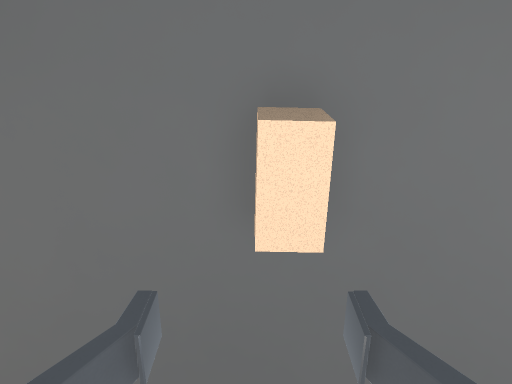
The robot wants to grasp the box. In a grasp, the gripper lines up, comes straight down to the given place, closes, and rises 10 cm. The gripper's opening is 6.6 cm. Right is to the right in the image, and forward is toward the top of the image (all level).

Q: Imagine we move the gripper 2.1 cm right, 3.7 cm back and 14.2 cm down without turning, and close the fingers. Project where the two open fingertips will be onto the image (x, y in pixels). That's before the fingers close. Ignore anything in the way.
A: [237, 229] and [326, 229]

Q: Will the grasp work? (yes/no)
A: yes

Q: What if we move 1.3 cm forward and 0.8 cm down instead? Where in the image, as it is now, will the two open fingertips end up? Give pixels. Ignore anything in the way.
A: [161, 268] and [343, 269]

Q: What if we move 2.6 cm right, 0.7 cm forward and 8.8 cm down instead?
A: [240, 201] and [357, 202]
